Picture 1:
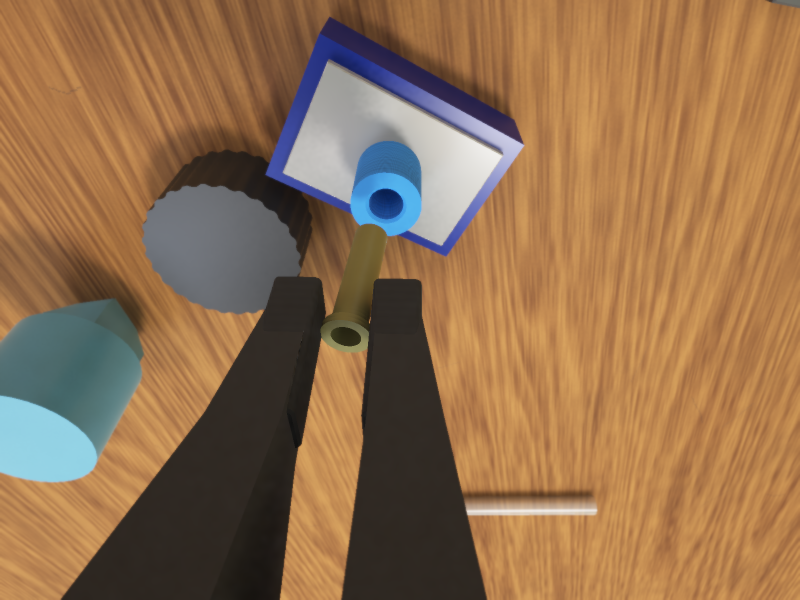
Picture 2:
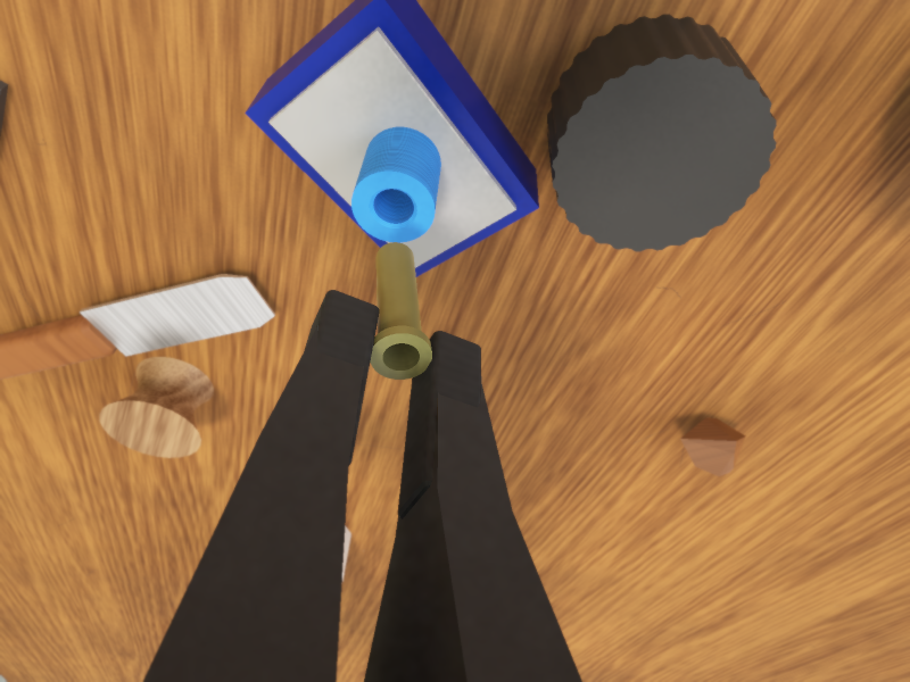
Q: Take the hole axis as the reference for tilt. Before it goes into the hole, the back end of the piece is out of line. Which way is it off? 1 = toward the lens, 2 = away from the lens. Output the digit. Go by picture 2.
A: 1
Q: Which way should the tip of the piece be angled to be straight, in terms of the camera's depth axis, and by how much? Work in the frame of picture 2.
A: Toward the camera, 7°
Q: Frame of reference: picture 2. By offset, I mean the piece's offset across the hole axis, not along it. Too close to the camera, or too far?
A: Too far.
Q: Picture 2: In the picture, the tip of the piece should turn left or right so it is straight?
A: right
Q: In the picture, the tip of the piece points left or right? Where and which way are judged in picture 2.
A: left
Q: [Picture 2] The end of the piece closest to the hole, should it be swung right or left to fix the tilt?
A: It should be swung right.
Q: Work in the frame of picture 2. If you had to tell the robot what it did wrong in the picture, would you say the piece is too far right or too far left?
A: I'd say it's too far right.
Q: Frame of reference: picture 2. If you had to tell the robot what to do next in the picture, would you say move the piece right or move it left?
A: I'd say move it left.
